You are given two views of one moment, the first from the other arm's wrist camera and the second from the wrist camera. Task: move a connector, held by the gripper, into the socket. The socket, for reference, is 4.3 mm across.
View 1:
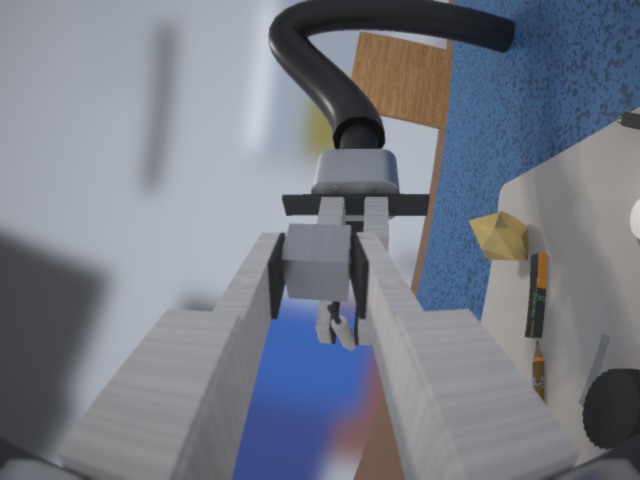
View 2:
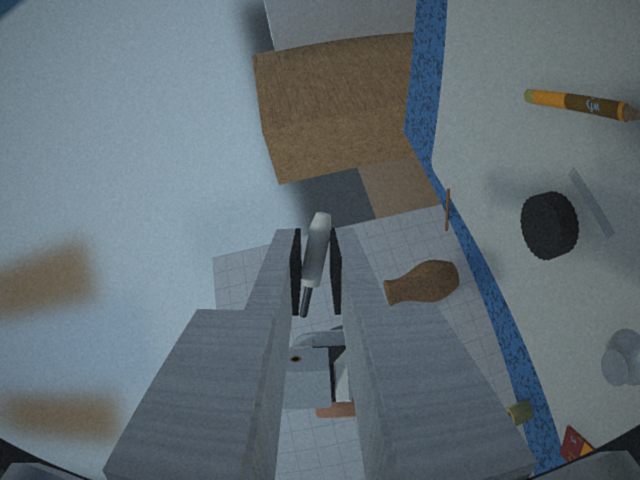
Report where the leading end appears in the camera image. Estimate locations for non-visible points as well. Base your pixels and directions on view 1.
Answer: (330, 306)
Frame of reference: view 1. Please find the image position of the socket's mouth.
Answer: (312, 282)
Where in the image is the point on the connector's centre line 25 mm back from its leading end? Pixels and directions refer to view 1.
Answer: (341, 327)
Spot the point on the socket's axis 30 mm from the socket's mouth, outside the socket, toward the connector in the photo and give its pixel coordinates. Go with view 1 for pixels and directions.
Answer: (316, 314)
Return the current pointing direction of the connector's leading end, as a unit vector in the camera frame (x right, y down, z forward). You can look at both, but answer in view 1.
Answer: [-0.32, -0.69, -0.65]
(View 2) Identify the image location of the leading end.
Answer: (303, 316)
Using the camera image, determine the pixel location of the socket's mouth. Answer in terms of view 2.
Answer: (295, 359)
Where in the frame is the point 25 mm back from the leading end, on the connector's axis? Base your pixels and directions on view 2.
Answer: (312, 269)
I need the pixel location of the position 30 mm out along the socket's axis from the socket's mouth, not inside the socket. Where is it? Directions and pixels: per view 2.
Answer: (289, 311)
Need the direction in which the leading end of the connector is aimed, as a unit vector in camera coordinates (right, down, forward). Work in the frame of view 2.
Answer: [-0.19, 0.95, 0.24]
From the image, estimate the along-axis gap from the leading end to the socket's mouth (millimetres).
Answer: 30.0 mm
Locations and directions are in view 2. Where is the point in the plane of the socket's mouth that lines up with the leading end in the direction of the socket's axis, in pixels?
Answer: (307, 365)
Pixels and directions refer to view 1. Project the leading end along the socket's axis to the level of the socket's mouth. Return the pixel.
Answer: (327, 272)
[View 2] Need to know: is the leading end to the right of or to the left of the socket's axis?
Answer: Right
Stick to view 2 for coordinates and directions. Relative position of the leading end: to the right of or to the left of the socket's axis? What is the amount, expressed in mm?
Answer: Right, 6.2 mm
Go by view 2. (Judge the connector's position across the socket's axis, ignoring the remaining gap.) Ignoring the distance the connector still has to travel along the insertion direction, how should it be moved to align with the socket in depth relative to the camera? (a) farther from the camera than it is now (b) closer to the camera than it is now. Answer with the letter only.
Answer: a
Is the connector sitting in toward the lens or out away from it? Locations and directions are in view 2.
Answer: in
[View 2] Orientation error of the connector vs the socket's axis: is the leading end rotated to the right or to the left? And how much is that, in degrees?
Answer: Left, 15 deg
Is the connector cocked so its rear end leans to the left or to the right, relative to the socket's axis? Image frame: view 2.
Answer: Right
